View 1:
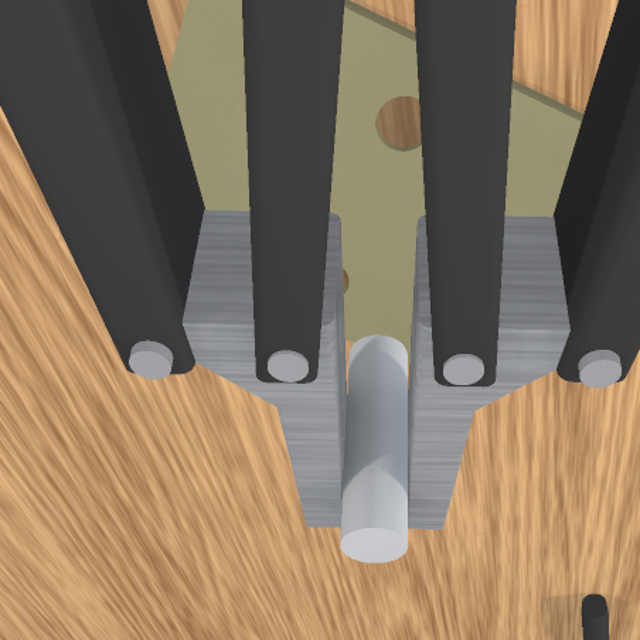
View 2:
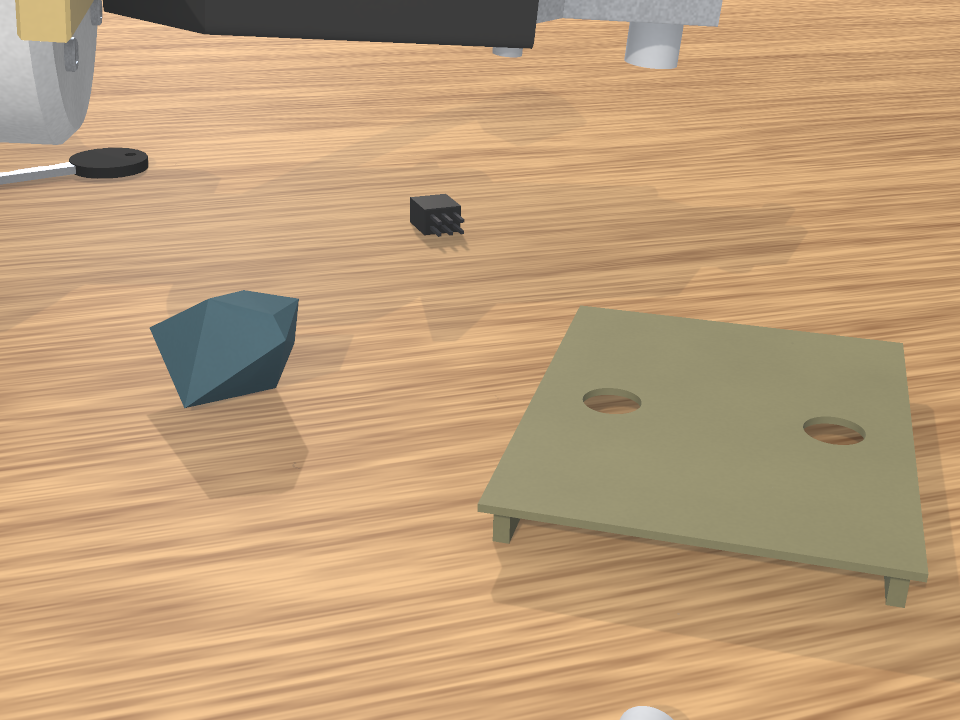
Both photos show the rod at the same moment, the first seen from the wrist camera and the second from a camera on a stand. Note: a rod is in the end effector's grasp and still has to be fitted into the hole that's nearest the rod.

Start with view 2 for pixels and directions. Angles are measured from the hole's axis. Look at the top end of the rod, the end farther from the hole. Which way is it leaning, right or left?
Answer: Right
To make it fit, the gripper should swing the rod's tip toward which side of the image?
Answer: Right
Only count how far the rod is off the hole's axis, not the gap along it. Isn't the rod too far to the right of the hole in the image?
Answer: Yes
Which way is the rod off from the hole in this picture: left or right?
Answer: right
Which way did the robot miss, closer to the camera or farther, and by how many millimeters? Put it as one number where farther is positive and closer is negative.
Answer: -6 mm
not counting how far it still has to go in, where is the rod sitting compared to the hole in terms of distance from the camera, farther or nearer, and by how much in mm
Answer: nearer, 6 mm
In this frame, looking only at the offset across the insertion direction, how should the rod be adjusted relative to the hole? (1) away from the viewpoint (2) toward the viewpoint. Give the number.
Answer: 1
